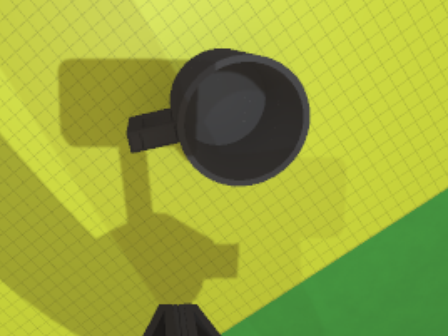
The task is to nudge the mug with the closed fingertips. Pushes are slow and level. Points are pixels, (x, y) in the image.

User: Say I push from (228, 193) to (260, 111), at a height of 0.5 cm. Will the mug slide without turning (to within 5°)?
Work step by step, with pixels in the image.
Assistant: In the image, it goes mostly up.
The center of mass is at (218, 111). Projected to the push's height, it's at (211, 103).
The push's line passes right of the center of mass.
Pushing up, right of the center of mass, turns it counterclockwise.
Answer: No
